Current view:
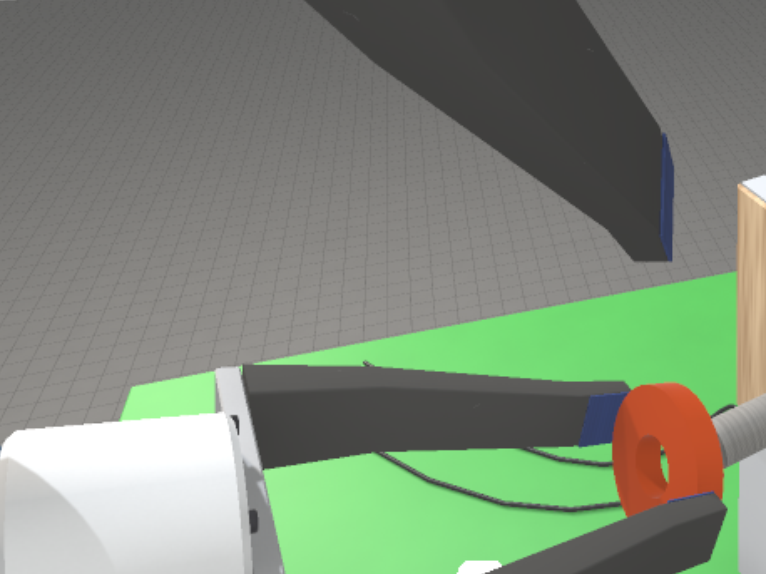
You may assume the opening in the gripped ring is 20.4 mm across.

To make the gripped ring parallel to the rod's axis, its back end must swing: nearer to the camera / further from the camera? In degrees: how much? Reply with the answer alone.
Further, 15.5°
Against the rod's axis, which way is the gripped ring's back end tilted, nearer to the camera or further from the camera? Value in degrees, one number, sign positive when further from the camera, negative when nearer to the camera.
-15.5
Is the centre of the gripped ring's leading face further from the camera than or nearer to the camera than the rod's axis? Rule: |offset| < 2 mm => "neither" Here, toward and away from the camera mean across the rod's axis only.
neither
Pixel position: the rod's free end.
[713, 445]
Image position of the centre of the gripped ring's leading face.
[677, 462]
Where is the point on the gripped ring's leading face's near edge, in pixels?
[721, 447]
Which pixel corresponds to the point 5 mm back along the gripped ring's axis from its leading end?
[663, 464]
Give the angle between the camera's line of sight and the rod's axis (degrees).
69.9°
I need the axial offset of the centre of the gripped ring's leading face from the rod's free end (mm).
14 mm
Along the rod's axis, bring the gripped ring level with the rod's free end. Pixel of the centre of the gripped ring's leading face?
[713, 444]
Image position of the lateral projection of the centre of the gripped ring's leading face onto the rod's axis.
[677, 463]
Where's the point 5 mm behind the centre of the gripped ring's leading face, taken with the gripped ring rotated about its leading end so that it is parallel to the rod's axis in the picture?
[663, 468]
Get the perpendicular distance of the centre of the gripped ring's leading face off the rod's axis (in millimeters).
0 mm
